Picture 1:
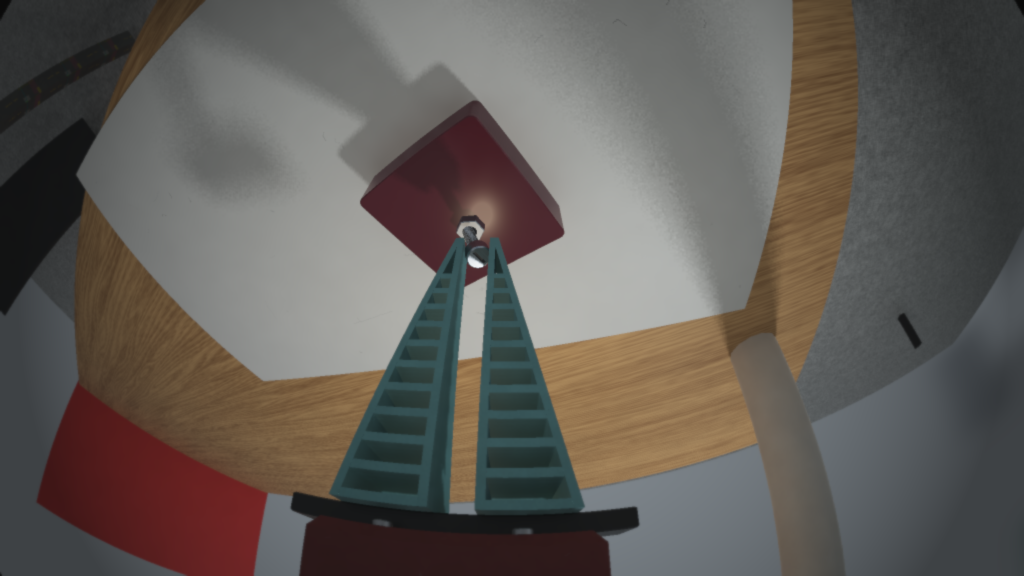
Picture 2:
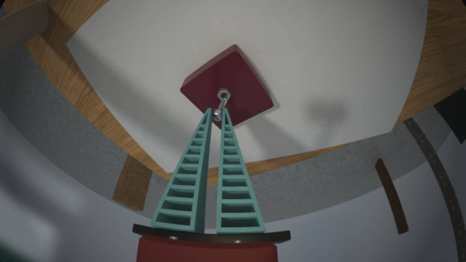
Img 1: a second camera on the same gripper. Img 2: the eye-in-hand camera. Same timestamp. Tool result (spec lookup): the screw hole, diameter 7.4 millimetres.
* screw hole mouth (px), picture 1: (470, 231)
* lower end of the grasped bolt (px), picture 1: (467, 231)
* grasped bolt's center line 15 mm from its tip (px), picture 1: (474, 245)
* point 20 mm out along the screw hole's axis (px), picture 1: (466, 257)
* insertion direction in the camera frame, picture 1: [-0.01, -0.73, 0.68]
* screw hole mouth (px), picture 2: (224, 95)
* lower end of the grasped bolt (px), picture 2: (224, 100)
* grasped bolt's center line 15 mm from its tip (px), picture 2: (219, 110)
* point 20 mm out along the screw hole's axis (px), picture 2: (223, 107)
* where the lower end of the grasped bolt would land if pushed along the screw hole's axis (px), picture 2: (224, 98)
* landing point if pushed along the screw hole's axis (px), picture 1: (468, 226)
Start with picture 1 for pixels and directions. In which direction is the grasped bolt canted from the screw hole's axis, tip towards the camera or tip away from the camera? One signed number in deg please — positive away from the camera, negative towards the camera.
11
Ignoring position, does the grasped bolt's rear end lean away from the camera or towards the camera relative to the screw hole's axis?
towards
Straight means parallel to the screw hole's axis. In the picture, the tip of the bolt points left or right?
left
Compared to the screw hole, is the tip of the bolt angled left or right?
Left.
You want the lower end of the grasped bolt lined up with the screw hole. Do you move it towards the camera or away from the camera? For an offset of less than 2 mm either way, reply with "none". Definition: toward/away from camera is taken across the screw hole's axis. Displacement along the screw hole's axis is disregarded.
away
